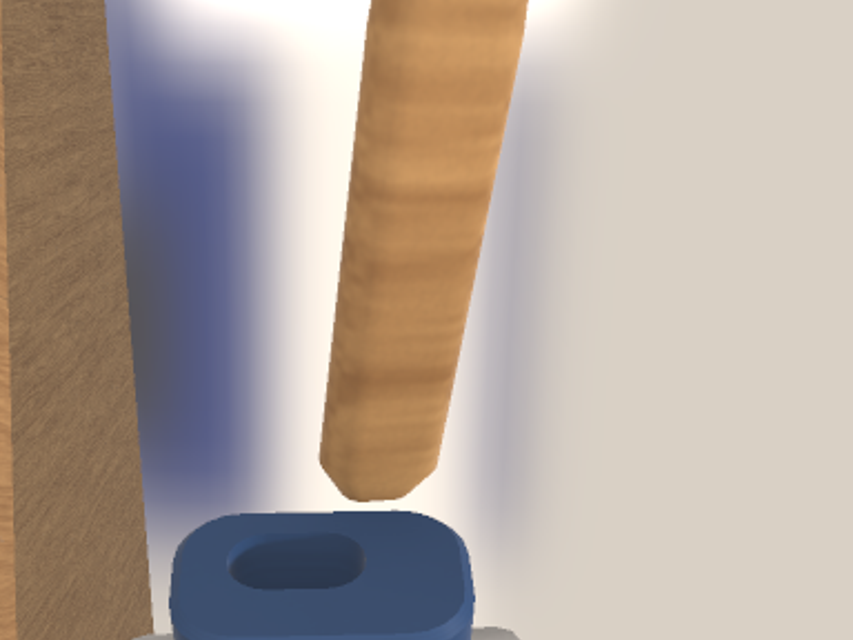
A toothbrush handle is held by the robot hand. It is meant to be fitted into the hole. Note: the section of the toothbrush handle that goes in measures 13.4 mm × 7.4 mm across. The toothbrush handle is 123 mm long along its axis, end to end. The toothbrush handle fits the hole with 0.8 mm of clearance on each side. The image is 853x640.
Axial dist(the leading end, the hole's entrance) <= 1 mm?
Yes
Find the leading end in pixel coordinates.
(374, 488)
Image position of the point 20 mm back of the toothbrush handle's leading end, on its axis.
(398, 331)
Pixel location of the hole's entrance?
(296, 560)
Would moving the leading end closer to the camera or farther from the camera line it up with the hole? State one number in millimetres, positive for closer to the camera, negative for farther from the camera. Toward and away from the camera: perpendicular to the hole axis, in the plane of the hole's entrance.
11.4
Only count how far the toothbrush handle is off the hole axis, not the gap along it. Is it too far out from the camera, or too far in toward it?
Too far out from the camera, 11.4 mm.
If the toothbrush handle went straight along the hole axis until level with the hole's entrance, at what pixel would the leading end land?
(374, 492)
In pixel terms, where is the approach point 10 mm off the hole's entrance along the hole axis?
(293, 486)
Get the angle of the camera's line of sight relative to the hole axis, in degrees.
48
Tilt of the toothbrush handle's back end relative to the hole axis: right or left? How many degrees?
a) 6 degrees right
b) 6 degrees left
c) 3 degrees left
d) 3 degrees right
a
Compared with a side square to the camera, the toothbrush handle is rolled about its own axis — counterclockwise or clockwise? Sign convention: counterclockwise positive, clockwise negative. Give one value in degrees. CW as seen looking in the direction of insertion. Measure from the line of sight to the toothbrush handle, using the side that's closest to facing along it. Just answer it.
20
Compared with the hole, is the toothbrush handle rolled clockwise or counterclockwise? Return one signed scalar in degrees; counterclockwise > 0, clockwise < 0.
12
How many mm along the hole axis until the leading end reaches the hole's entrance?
0.6 mm
